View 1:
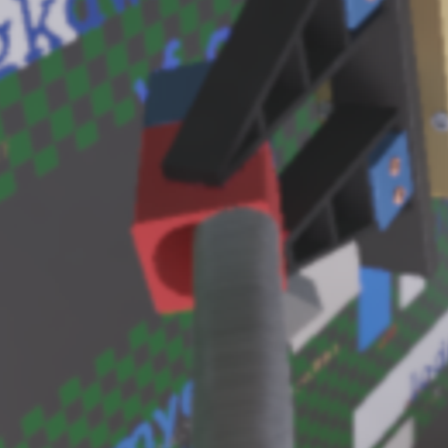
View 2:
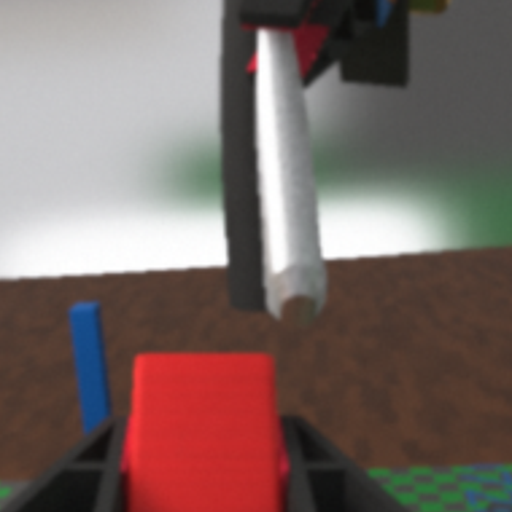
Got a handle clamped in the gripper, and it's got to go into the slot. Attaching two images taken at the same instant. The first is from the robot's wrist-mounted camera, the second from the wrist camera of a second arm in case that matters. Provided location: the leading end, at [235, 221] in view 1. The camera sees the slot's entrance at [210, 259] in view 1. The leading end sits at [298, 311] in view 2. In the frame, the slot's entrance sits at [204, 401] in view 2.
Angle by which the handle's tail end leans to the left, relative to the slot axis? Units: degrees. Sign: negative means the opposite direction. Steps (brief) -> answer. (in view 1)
Leading end at [235, 221]
50 mm back along its center line: [241, 424]
If it were straight, that would be at [241, 424]
The difference has a component of 0.0 px to the right
At about 7.38 px/mm, that's 0.0 / 7.38 = 0.0 mm
Its tail end leans asin(0.0 / 50) = 0° that way
So: 0

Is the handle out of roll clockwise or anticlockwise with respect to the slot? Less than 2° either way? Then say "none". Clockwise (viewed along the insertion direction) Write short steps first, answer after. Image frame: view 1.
Across its leading end, its midline runs from [211, 226] to [260, 217]
Matched to the slot, that would run from [211, 226] to [260, 217]
So it's rolled about 0°
So: none

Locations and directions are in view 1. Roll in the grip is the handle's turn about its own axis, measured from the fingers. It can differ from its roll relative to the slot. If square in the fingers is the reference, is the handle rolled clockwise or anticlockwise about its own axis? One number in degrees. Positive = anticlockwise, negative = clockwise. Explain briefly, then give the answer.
Across its leading end, its midline runs from [211, 226] to [260, 217]
Square in the fingers, that would run from [210, 222] to [260, 221]
So it's rolled about 10° anticlockwise
So: 10

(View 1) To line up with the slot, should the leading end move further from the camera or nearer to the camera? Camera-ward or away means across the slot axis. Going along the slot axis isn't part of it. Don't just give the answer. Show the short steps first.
View 1: leading end at [235, 221], slot at [210, 259]
View 2: leading end at [298, 311], slot at [204, 401]
Let g be the gap along the axis, d the offset away from view 1's camera, and s the offset to the right in view 1
s ≈ 4.5 mm
In view 1 it looks -6.3 mm out along the axis: 0.57 g + 0.82 d - 0.02 s = -6.3
In view 2 it looks 14.6 mm out along the axis: 0.83 g - 0.11 d + 0.55 s = 14.6
Solving: g = 12.5 mm, d = -16.2 mm
So: Further

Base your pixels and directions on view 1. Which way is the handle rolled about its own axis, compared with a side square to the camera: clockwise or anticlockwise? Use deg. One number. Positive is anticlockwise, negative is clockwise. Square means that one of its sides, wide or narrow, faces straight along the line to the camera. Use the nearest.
10
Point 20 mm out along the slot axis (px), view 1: [210, 325]
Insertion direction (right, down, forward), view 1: [-0.01, -0.65, 0.76]
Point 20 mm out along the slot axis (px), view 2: [204, 306]
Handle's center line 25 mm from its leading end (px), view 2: [288, 205]
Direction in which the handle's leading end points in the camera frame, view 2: [0.00, 0.77, -0.64]
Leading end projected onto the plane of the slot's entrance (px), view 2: [303, 373]
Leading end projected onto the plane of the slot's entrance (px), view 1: [234, 182]
